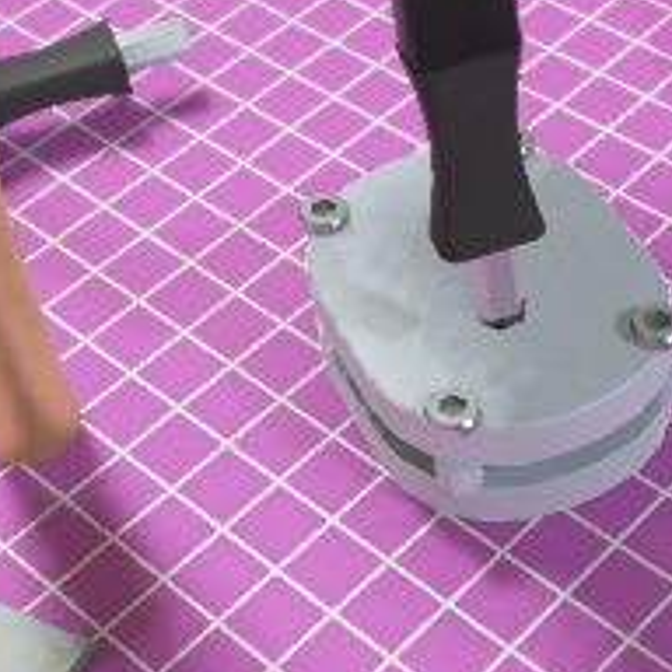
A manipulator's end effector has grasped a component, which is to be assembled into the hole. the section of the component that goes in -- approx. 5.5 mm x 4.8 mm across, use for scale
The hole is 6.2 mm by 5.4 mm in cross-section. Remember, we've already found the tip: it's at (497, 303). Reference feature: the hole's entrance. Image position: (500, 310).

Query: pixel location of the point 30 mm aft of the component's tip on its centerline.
(460, 51)
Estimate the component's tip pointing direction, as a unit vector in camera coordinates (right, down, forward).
[0.14, 0.75, 0.65]
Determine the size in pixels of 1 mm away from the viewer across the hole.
6.7
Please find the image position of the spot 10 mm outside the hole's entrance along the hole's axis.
(495, 243)
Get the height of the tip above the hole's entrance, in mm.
10 mm
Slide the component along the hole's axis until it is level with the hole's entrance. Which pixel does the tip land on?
(503, 369)
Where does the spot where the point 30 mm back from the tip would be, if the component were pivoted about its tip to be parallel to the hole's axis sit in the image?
(478, 68)
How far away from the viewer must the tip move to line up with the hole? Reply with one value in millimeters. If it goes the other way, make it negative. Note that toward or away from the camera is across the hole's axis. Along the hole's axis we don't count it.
9
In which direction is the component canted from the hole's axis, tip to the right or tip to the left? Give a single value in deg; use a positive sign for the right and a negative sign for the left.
3
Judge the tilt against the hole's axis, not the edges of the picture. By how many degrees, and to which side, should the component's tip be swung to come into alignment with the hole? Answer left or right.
3 degrees, left
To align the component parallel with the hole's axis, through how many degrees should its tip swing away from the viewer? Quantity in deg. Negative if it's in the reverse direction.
5
